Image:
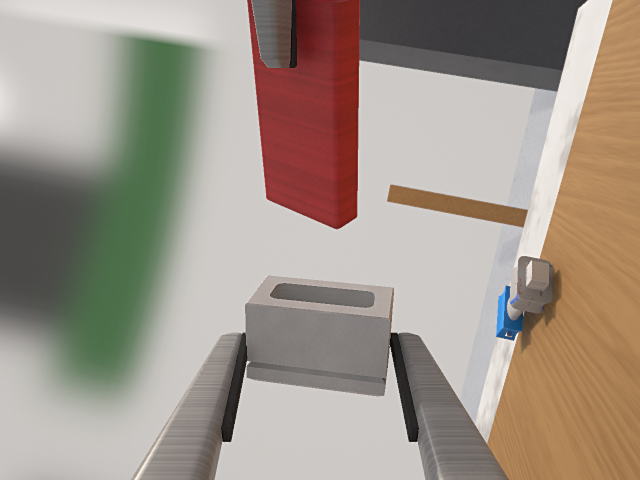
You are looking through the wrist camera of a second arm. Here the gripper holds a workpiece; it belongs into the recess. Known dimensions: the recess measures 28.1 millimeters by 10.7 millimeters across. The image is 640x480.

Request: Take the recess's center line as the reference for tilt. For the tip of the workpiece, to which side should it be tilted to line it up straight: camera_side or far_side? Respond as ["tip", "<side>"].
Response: ["tip", "camera_side"]
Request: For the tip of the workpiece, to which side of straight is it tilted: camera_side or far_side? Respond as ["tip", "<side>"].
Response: ["tip", "far_side"]
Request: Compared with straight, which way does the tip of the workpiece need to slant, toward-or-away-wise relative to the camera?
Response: Toward the camera
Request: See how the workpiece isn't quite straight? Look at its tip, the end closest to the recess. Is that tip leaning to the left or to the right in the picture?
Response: Right
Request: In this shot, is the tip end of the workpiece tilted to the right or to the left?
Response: It's tilted to the right.
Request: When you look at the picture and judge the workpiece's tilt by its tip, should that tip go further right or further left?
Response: The tip should go further left.
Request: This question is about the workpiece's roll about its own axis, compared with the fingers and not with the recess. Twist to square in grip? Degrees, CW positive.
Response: -14°
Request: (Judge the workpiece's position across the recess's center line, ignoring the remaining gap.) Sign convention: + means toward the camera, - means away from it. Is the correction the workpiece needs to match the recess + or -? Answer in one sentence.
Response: The correction is +.
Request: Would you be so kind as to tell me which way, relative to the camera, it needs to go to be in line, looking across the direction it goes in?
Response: Toward the camera
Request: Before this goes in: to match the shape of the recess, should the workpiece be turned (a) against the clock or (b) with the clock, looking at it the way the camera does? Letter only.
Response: a
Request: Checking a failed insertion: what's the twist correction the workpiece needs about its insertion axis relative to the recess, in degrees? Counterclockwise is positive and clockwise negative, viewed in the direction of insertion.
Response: 31°
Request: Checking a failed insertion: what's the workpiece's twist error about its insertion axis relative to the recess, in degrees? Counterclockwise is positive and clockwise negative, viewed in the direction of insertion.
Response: -31°
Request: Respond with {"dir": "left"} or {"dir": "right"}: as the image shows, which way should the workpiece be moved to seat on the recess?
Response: {"dir": "right"}
